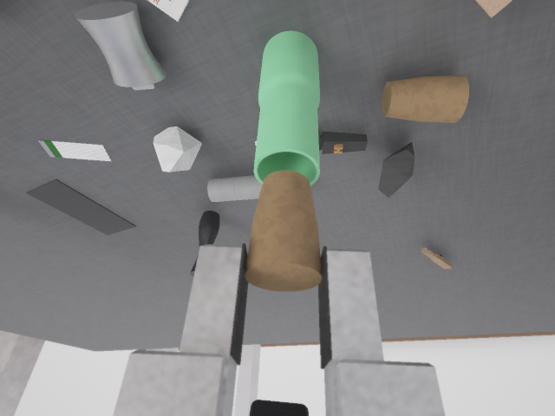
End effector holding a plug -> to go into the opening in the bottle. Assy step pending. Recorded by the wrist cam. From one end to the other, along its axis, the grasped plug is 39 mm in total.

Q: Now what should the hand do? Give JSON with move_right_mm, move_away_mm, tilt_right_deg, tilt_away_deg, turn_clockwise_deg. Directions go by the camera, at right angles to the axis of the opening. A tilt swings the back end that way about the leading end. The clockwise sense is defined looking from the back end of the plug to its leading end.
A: {"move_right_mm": 0.0, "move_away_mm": 0.0, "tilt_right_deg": 0, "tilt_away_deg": 0, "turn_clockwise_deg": 0}
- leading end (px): (286, 185)
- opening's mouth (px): (286, 172)
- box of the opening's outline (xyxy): [257, 151, 316, 190]
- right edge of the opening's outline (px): (316, 173)
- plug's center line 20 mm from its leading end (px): (284, 228)
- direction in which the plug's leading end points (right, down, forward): [0.04, -0.83, 0.56]
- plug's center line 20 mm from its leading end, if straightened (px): (284, 228)
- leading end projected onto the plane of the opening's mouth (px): (286, 172)
